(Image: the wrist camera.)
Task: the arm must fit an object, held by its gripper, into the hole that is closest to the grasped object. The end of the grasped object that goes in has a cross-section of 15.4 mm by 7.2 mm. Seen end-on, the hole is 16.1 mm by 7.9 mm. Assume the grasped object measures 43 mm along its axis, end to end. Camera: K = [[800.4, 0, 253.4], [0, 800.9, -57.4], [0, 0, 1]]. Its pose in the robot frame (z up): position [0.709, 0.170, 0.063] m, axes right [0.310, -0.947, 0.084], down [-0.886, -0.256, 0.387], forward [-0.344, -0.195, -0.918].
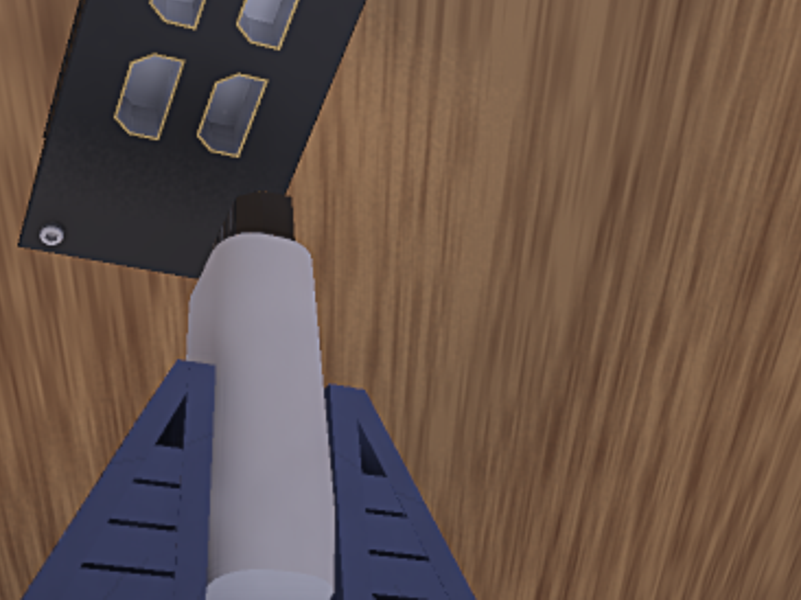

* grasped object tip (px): (248, 225)
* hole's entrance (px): (229, 114)
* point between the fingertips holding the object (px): (252, 398)
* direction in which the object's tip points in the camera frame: [-0.02, -0.54, 0.84]
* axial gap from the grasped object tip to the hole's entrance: 31.8 mm
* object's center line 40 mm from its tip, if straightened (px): (281, 528)
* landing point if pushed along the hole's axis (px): (234, 97)
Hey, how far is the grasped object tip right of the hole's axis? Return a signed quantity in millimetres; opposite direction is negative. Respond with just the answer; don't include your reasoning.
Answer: 1.2
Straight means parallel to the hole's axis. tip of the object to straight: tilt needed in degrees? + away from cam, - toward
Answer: +9°
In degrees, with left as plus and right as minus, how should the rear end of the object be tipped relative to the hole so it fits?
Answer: -4°
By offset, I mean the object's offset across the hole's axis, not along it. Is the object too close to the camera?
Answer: Yes.
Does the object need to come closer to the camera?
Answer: No.
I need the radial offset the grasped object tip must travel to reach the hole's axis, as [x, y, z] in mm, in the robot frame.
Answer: [-3.6, -0.2, 0.0]
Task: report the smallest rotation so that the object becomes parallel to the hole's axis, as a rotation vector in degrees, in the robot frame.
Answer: [1, 10, 0]
